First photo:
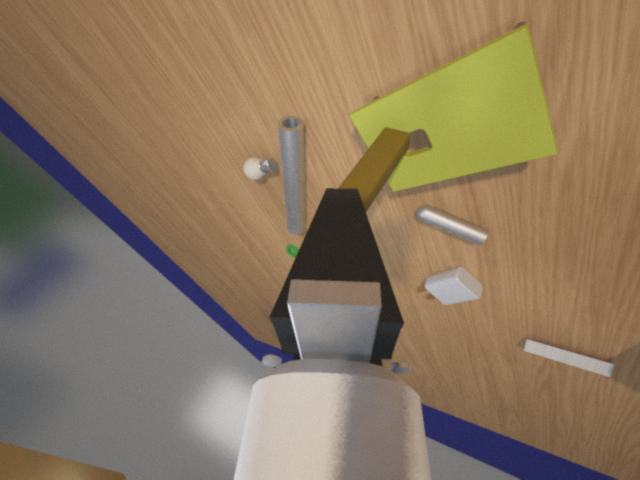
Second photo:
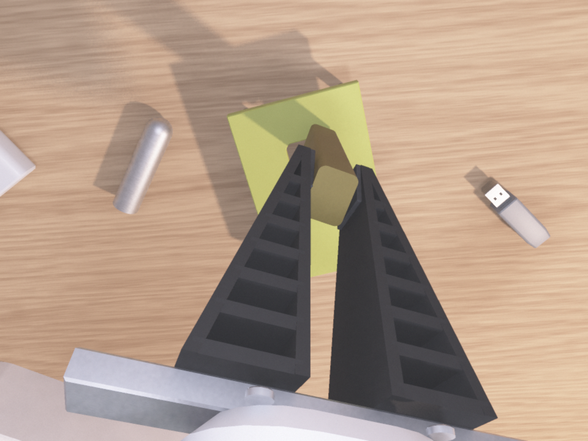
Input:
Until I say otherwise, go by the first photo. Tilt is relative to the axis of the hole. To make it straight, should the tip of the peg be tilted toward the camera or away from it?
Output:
The tip should be tilted 4° away from the camera.
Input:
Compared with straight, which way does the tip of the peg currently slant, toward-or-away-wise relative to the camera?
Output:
Toward the camera
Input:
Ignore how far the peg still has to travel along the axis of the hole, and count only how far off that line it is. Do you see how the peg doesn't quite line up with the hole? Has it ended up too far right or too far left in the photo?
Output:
It's ended up too far left.
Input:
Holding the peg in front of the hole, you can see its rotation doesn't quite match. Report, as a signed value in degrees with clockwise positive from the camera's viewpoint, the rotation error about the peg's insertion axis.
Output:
+34 degrees
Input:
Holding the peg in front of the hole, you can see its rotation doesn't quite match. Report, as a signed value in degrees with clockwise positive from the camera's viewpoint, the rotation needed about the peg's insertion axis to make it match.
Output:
-34 degrees
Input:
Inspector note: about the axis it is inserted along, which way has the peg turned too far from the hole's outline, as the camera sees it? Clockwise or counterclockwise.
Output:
clockwise
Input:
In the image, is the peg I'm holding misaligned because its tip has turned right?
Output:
Yes
